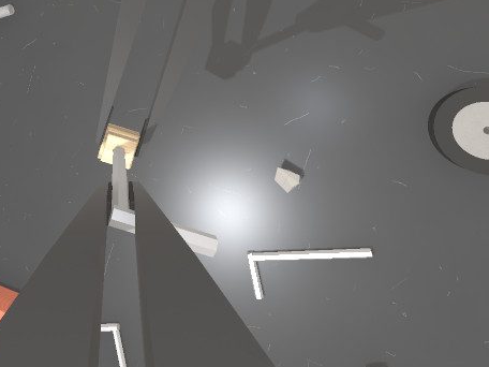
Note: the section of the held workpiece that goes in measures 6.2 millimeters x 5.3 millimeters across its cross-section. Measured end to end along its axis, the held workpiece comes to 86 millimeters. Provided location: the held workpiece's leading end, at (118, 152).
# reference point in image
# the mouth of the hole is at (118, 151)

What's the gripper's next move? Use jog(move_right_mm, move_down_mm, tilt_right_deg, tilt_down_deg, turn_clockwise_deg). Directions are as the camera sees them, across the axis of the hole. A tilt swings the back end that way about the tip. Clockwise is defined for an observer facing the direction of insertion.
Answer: jog(0.0, -0.2, 0, 0, 0)
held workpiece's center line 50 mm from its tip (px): (119, 183)
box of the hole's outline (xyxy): [112, 145, 125, 158]
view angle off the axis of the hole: 13°
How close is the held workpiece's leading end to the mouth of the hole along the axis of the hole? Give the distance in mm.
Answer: Can't tell exactly when looking along the axis: about 0 to 16 mm. A side view would settle it.
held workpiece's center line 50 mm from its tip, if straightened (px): (119, 183)
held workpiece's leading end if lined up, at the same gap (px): (118, 152)
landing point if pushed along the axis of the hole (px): (118, 152)
